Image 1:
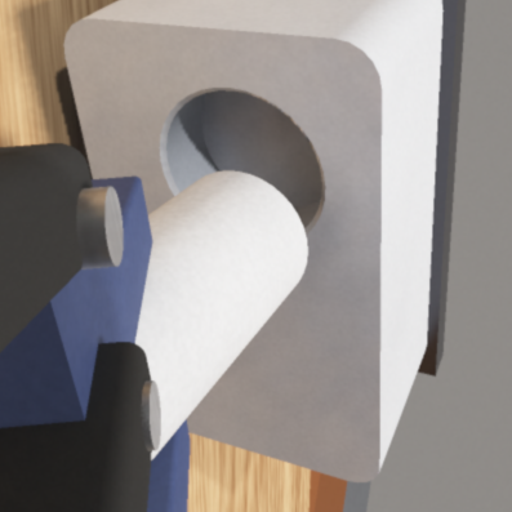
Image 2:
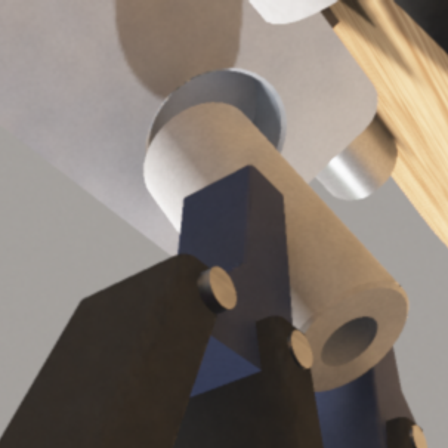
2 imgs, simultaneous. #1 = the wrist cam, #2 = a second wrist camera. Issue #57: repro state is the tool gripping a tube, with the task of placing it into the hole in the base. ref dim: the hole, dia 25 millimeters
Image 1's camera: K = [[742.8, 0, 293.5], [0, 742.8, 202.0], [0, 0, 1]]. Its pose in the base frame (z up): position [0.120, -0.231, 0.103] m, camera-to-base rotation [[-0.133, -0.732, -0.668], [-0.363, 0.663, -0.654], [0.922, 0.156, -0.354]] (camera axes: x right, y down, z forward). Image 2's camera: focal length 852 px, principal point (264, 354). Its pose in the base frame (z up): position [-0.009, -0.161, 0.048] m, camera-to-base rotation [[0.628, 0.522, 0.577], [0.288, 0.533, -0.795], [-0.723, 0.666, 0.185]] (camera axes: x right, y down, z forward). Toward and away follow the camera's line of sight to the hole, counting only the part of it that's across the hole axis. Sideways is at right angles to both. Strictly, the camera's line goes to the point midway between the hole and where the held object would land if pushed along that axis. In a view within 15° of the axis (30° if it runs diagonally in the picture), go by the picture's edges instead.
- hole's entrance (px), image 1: (239, 173)
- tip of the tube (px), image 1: (240, 238)
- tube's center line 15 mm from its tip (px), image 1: (185, 290)
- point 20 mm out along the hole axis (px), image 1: (168, 249)
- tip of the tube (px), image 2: (200, 157)
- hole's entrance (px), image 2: (218, 141)
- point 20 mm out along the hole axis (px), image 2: (265, 200)
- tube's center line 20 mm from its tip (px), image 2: (258, 230)
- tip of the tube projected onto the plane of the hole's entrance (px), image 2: (184, 136)
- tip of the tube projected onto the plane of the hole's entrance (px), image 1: (263, 210)

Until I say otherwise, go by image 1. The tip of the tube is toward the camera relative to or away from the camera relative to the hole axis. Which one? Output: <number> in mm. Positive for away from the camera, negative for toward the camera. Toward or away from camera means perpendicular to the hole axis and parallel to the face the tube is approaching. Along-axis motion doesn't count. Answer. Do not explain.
2.3

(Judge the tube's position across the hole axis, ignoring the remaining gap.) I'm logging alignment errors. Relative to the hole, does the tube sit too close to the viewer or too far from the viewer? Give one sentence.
It sits too far from the viewer.

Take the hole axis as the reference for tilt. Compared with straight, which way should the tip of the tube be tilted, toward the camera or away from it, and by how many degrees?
Toward the camera, 6°

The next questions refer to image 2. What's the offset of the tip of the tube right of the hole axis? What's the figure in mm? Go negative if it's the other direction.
-4.0

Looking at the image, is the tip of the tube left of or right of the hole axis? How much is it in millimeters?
4.0 mm left

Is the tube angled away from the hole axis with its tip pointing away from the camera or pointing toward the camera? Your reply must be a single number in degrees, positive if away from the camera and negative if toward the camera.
-8

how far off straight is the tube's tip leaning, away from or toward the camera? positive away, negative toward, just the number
-8°
